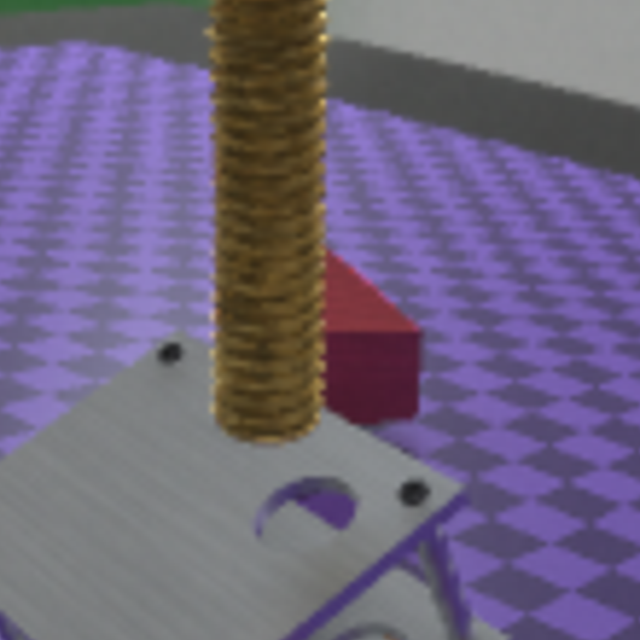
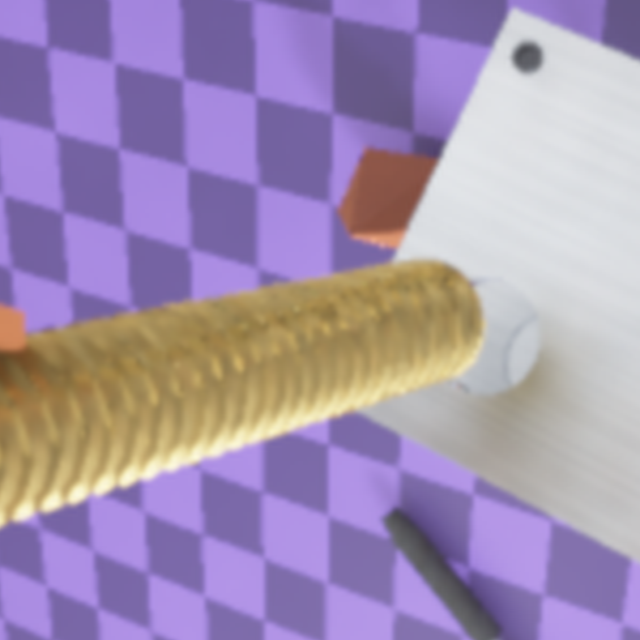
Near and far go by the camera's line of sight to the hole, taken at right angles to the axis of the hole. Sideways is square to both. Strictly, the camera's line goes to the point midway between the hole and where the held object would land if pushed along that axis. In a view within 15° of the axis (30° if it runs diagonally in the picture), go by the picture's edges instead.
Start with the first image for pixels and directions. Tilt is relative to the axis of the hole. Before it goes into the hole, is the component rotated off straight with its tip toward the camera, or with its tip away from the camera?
It's rotated with its tip toward the camera.
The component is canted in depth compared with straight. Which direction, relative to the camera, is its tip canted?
Toward the camera
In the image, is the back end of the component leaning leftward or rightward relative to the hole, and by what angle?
Rightward, 19°
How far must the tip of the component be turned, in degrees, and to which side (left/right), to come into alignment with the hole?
19 degrees, right
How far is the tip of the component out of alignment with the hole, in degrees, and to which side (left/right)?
19 degrees, left
